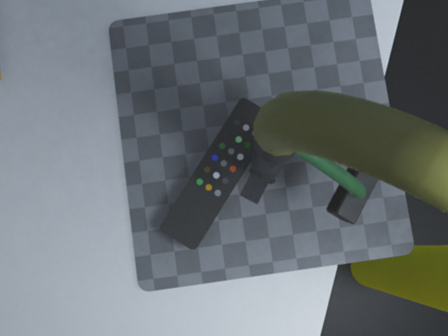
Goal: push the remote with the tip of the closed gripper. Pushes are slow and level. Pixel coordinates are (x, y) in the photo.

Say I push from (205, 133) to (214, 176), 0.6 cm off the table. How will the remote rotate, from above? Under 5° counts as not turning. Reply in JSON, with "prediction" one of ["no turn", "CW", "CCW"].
{"prediction": "no turn"}
